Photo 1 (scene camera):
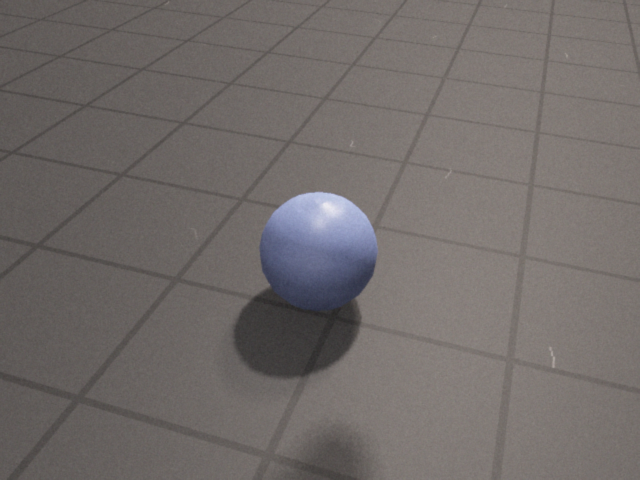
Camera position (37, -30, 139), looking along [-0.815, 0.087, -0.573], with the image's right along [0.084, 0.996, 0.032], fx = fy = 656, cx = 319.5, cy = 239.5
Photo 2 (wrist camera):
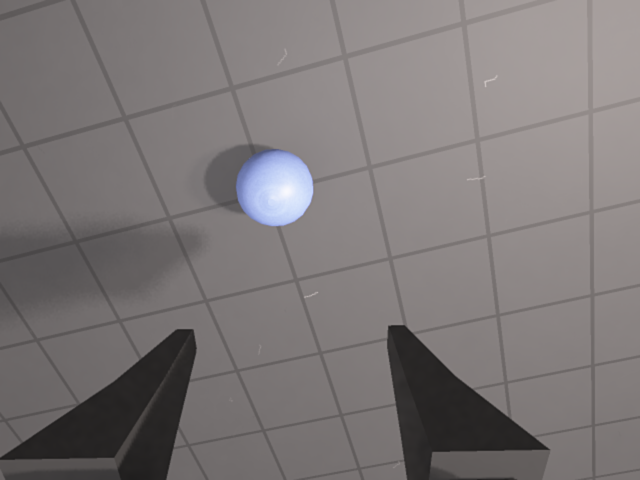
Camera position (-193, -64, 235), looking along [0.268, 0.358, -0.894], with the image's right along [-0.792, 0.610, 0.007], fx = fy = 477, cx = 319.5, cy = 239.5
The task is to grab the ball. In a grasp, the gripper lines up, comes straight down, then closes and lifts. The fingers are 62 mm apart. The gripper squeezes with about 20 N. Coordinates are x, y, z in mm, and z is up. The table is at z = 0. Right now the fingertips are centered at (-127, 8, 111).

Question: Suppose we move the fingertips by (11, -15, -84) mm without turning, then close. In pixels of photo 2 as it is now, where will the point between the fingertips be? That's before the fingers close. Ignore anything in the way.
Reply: (260, 216)

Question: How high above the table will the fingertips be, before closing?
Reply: 27 mm

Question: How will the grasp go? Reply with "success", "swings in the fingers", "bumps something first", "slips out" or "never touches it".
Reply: slips out

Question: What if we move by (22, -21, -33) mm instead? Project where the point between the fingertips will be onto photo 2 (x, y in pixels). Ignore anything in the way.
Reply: (215, 275)

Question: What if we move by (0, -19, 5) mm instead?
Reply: (251, 309)

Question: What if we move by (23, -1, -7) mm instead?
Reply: (238, 355)

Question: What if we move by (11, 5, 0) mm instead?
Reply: (275, 361)
